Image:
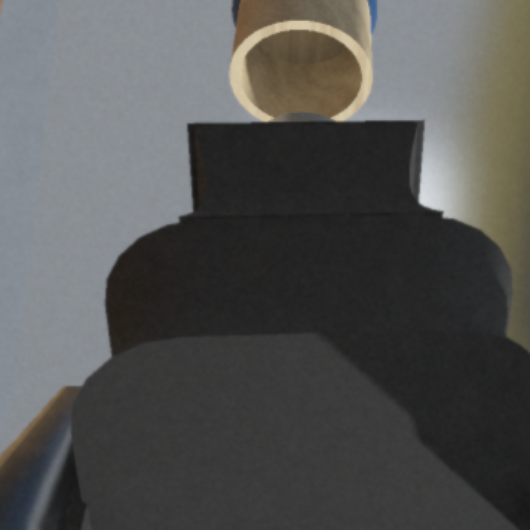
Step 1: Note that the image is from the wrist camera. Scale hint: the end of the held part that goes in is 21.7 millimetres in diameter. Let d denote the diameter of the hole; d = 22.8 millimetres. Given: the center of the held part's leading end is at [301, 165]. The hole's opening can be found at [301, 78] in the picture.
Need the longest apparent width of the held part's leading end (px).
119 px

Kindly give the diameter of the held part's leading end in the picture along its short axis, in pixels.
101 px

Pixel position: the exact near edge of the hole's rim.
[303, 29]

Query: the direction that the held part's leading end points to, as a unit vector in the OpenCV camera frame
[-0.06, -0.45, 0.89]

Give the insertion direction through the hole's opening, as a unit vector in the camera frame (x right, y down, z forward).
[0.00, -0.65, 0.76]

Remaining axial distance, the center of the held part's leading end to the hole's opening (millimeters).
19.3 mm

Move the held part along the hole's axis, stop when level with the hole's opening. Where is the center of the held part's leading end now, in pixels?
[305, 91]

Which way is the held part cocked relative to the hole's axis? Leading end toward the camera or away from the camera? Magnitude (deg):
Away, 14.3°

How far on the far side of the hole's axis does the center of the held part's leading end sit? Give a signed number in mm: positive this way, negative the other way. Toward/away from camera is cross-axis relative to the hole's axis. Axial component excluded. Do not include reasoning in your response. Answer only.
+3.3

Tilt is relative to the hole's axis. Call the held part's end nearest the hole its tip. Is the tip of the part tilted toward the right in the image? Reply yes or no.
no
